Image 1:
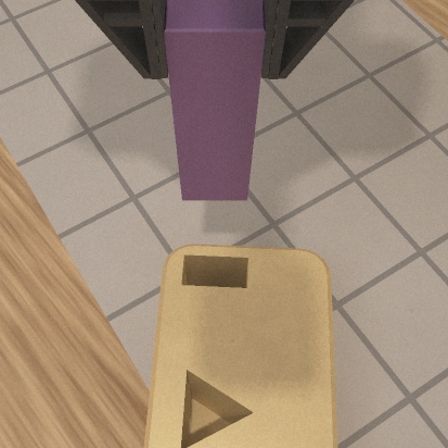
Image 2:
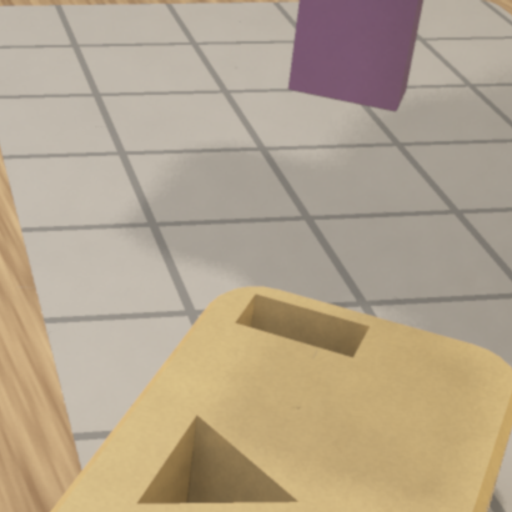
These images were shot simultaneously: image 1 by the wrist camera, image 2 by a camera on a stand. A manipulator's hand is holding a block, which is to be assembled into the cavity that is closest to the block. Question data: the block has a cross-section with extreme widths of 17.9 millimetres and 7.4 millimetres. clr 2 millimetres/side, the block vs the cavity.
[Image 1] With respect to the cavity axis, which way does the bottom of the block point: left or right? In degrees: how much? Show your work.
Bottom at (214, 189)
50 mm back along its center line: (214, 74)
If it were straight, that would be at (213, 54)
The difference has a component of 1.4 px right
At about 4.9 px/mm, that's 1.4 / 4.9 = 0.3 mm
Its back end leans asin(0.3 / 50) = 0° that way
Answer: 0°

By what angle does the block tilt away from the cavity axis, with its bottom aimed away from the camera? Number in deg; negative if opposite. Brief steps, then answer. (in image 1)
If it were straight, the block would be seen about 33° from end-on
It's seen about 28° from end-on
Its back end leans 33 - 28 = 5° towards the camera, so its bottom points away from the camera
Answer: +5

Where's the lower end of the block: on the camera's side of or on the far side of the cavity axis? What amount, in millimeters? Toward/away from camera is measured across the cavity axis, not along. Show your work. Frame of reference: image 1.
Image 1: bottom at (214, 189), cavity at (215, 271)
Image 2: bottom at (346, 92), cavity at (302, 324)
Let g be the gap along the axis, d the offset away from image 1's camera, and s the offset to the right in image 1
s ≈ 0.2 mm
In image 1 it looks 22.6 mm out along the axis: 0.44 g + 0.9 d = 22.6
In image 2 it looks 38.9 mm out along the axis: 0.84 g + 0.53 d - 0.08 s = 38.9
Solving: g = 44.1 mm, d = 3.6 mm
Answer: Far side, 3.6 mm

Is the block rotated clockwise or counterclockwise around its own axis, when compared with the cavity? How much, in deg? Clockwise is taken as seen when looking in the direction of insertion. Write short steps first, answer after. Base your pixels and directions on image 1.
Across its bottom, its midline runs from (183, 189) to (245, 189)
Matched to the cavity, that would run from (184, 187) to (245, 190)
So it's rolled about 3° counterclockwise
Answer: Counterclockwise, 3°

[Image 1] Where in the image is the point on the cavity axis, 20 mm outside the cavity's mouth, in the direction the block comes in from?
(214, 242)

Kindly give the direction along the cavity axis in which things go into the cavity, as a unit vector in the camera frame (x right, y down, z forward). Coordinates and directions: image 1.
[0.01, 0.48, 0.88]

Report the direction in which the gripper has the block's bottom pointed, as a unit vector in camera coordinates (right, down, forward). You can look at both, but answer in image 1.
[0.00, 0.38, 0.92]

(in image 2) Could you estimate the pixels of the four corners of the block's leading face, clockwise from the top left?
(301, 73), (402, 93), (394, 111), (290, 90)

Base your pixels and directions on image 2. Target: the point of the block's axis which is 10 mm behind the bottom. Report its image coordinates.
(355, 36)

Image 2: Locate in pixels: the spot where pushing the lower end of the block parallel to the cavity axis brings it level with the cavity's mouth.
(308, 314)

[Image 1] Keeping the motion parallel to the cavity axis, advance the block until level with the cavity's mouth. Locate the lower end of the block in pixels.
(215, 260)
